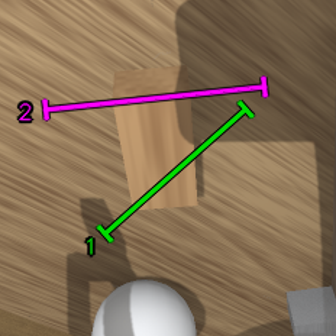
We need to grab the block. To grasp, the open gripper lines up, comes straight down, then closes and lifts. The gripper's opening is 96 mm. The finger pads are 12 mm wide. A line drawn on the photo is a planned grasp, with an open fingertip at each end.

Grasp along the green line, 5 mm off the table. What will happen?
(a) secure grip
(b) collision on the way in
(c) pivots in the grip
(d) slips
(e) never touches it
d
